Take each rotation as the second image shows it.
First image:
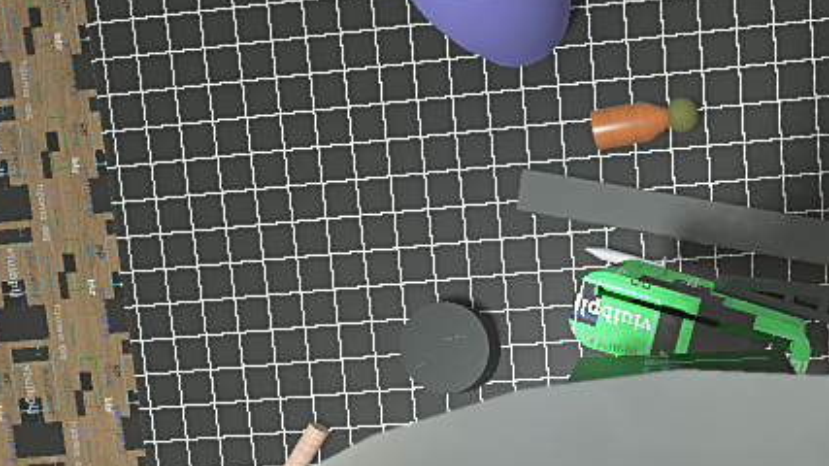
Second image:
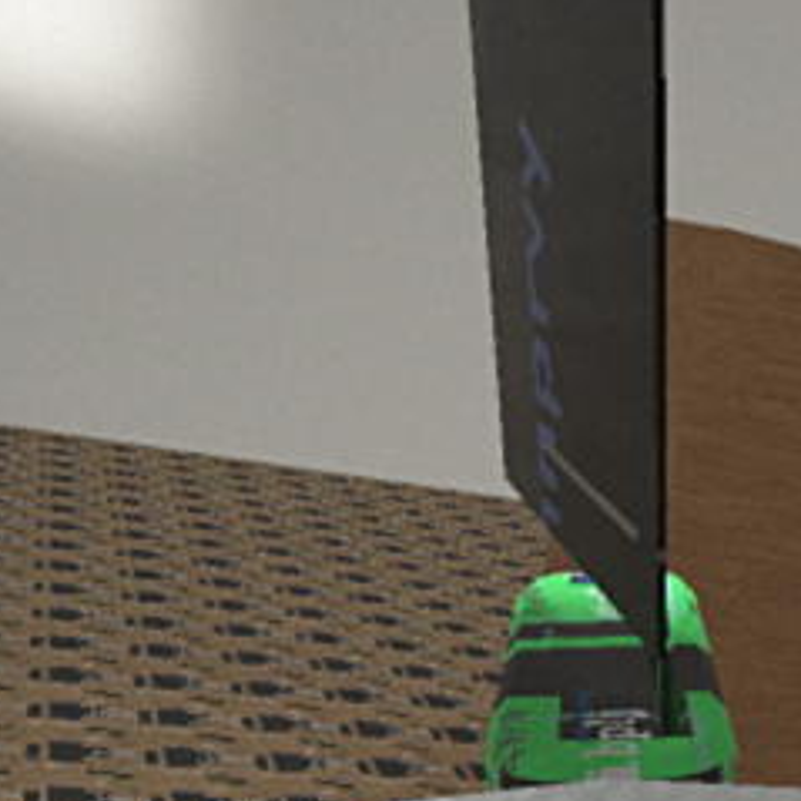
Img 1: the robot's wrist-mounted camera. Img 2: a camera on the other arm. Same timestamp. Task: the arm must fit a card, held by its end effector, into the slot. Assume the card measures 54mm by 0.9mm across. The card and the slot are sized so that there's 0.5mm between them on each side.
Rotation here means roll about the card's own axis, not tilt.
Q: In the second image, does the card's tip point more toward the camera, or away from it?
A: away
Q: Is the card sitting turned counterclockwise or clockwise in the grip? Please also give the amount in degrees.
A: 0.0 deg
